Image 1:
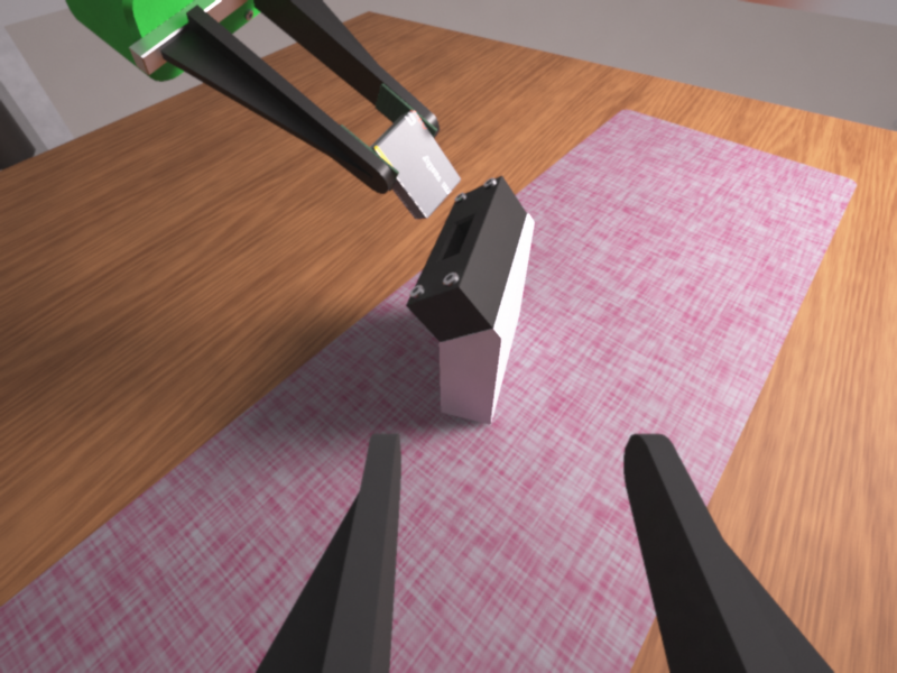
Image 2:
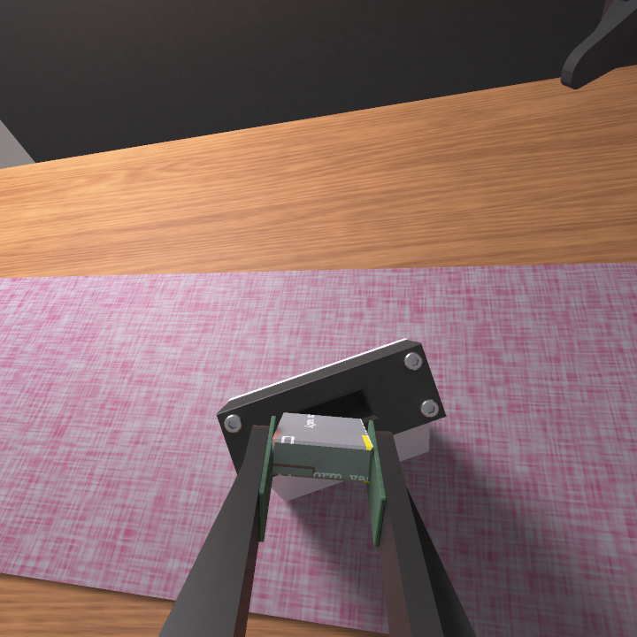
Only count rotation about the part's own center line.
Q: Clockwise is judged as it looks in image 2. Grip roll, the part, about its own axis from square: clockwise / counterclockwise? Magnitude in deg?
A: 2 degrees clockwise

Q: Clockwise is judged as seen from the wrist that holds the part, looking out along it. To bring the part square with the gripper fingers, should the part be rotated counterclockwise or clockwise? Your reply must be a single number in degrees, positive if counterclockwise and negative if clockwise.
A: 2

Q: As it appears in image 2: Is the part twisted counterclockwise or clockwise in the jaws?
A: Clockwise
